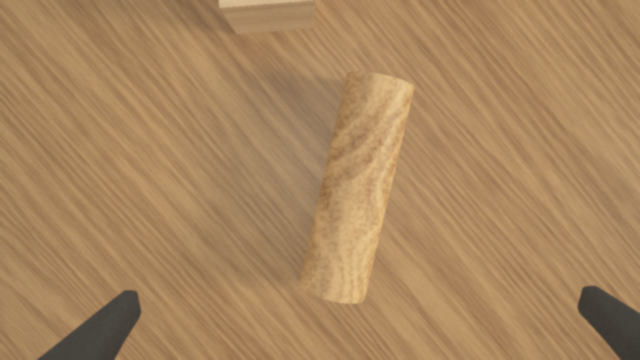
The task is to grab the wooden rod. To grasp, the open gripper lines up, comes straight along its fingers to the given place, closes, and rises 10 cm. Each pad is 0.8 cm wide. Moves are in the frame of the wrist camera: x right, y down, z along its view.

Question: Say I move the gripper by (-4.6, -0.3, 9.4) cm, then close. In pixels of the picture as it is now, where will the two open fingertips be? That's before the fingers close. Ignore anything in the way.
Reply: (122, 236) and (351, 234)

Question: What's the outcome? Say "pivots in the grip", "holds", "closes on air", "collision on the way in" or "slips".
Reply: collision on the way in

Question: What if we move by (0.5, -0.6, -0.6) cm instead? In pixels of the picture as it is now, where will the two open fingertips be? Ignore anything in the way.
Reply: (151, 284) and (620, 279)

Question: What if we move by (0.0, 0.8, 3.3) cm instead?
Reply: (184, 297) and (516, 293)

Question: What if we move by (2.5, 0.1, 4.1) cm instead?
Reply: (270, 270) and (583, 267)

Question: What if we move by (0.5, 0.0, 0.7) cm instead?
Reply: (170, 293) and (580, 290)

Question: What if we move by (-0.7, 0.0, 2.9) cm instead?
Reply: (155, 274) and (496, 271)
